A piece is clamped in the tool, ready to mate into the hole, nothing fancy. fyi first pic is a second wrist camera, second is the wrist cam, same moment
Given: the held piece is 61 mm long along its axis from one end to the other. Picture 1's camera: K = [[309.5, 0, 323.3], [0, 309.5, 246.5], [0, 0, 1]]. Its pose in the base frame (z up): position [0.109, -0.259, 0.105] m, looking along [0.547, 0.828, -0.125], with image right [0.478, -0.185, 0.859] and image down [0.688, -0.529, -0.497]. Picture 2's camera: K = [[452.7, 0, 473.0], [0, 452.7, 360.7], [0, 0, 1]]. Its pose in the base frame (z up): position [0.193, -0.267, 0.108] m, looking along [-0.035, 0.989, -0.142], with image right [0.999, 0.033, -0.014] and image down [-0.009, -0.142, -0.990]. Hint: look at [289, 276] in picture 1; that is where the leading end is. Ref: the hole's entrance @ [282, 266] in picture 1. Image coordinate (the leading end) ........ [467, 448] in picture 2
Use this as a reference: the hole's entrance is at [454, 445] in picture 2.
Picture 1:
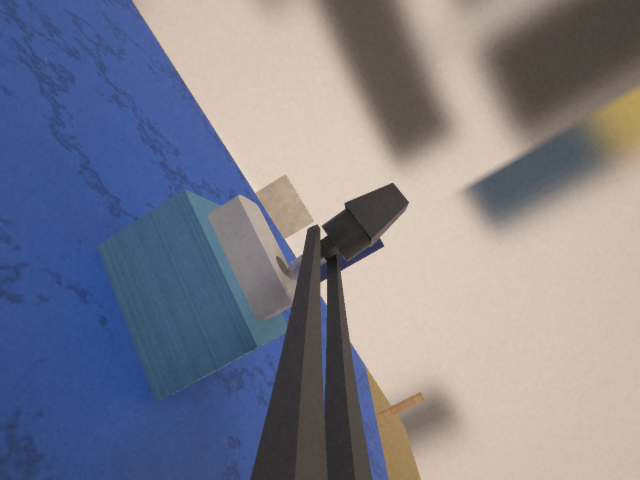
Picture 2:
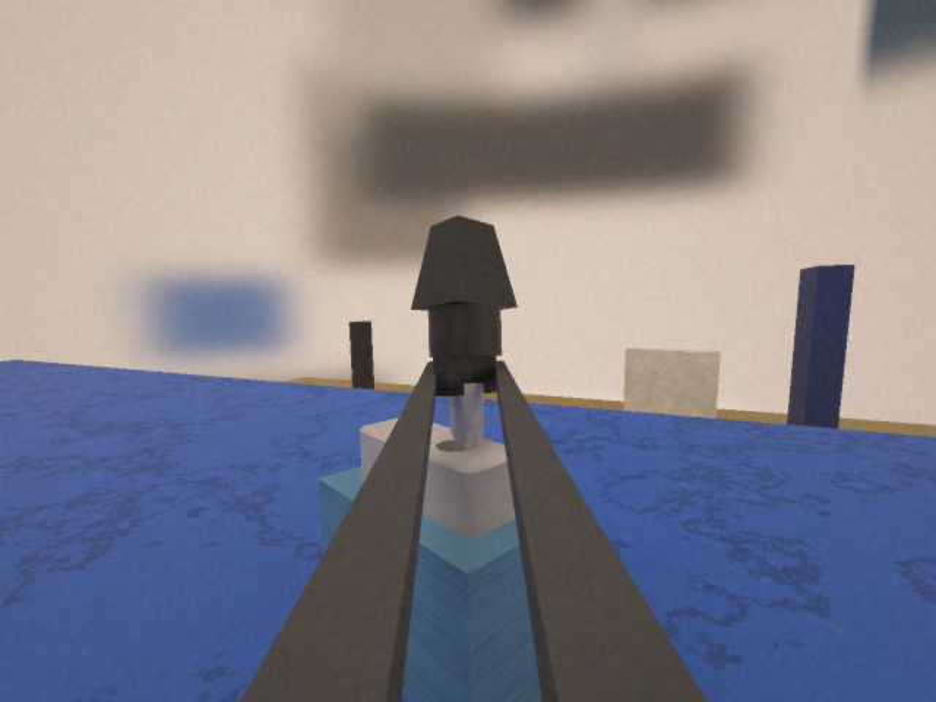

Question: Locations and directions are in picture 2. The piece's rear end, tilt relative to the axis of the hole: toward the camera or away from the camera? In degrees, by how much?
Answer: 8.7 degrees away
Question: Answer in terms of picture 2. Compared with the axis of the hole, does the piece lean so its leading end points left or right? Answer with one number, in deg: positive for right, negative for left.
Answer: 0.3
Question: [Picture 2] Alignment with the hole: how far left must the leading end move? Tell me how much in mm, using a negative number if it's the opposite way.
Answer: 4
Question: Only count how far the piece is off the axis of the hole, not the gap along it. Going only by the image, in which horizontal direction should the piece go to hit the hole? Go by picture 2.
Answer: Leftward
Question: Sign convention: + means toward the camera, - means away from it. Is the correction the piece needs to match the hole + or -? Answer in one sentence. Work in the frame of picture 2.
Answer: The correction is -.
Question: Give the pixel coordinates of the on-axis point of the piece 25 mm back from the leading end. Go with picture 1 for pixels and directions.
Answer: [333, 243]
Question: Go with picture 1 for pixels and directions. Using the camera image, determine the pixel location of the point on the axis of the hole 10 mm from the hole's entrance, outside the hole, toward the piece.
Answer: [301, 255]
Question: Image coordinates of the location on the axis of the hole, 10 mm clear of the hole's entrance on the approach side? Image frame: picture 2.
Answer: [453, 411]
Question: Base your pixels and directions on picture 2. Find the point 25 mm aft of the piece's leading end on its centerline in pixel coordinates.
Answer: [465, 357]
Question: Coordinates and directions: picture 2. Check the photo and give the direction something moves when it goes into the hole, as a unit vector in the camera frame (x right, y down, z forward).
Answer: [0.01, 0.99, 0.14]
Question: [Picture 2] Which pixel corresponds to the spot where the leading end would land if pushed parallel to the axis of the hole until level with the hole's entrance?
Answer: [468, 450]
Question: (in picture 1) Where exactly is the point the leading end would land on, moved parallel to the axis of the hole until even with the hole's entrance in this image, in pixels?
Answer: [288, 276]
